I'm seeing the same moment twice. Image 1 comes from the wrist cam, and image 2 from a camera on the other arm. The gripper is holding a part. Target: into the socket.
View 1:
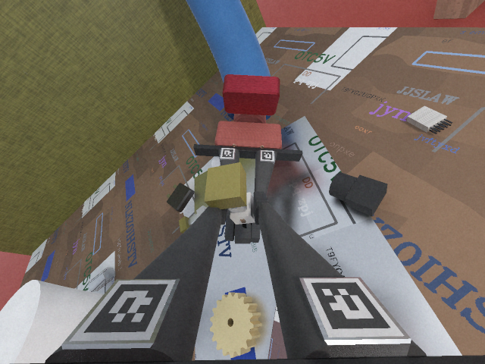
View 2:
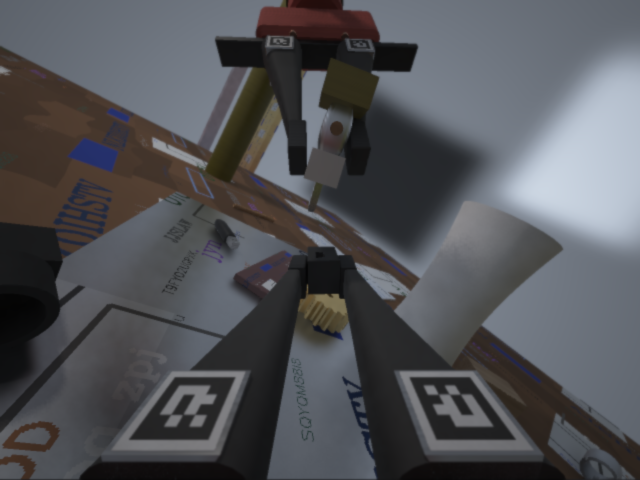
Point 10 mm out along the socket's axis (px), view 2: [319, 235]
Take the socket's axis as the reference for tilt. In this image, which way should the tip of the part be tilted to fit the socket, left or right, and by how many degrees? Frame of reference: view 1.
Left, 17.2 degrees
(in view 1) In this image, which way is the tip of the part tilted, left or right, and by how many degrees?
Right, 17.2 degrees
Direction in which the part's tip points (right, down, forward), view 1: [0.28, 0.51, 0.82]
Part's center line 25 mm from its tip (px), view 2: [325, 160]
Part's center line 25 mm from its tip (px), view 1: [241, 206]
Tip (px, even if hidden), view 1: [250, 218]
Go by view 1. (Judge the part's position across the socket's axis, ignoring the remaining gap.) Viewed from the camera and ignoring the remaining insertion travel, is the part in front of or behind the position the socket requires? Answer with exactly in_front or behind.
in_front
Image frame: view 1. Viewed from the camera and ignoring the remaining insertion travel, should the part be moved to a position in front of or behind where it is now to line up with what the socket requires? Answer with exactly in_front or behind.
behind
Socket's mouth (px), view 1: [244, 223]
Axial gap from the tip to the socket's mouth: 21.4 mm
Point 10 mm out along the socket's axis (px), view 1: [244, 219]
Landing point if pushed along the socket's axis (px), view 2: [310, 252]
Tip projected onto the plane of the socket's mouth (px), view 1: [249, 226]
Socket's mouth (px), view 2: [319, 254]
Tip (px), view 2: [310, 211]
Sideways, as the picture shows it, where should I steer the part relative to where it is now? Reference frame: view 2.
Further right
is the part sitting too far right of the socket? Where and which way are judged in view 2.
no
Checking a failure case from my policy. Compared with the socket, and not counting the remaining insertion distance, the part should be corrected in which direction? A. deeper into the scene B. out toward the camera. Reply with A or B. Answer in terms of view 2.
B
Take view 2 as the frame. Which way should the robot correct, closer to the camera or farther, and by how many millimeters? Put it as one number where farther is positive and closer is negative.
-3.0 mm
